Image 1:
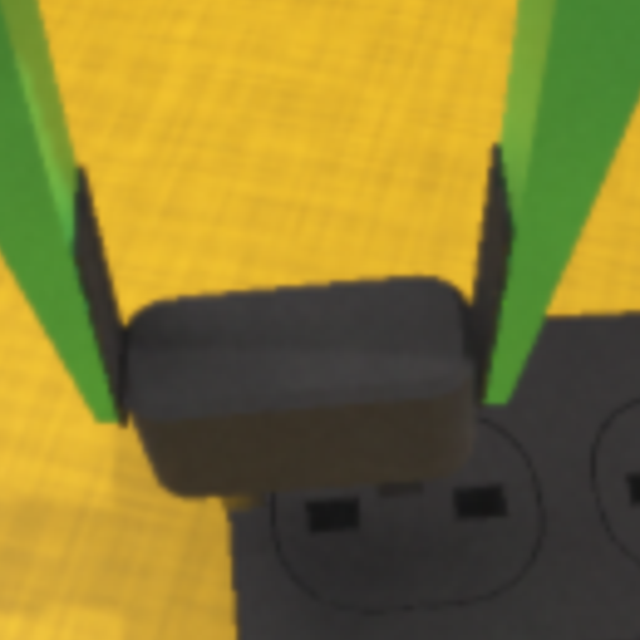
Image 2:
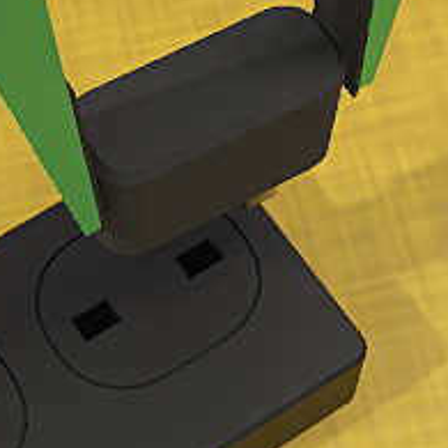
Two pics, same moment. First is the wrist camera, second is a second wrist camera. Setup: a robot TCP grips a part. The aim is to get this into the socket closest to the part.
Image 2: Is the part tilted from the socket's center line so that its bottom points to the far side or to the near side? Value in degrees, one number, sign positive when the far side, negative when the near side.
-2
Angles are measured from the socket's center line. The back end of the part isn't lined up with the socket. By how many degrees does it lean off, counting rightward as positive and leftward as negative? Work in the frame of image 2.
+4°
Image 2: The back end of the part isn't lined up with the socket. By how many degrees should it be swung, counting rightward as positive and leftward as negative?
-4°
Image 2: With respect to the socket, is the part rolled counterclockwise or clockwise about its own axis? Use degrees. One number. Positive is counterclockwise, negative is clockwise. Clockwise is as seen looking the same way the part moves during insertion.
-2
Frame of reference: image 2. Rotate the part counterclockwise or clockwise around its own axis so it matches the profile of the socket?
counterclockwise
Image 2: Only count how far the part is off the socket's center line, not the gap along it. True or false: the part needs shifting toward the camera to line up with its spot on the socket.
True
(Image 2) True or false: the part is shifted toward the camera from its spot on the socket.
False
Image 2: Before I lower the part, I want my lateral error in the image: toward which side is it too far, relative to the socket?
The right.
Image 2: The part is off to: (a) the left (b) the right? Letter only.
b
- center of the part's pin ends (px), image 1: (322, 491)
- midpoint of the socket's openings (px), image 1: (407, 507)
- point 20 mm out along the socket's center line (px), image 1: (413, 442)
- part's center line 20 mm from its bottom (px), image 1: (309, 422)
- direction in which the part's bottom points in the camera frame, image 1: [0.10, 0.38, 0.92]
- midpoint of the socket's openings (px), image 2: (148, 287)
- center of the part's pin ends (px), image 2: (201, 222)
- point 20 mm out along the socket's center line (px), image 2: (138, 238)
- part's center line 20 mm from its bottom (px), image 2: (204, 161)
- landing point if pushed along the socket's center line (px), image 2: (203, 247)
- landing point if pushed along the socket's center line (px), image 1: (322, 522)
